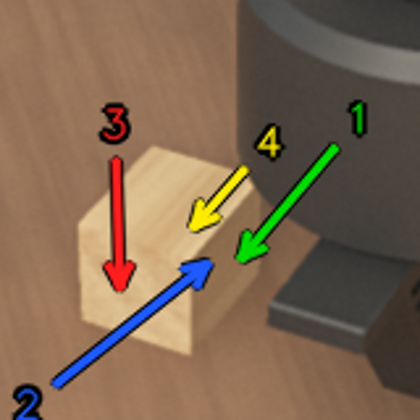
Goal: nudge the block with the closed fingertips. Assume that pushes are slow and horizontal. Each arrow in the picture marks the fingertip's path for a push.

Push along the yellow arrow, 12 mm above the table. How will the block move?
It slides along with almost no turn.
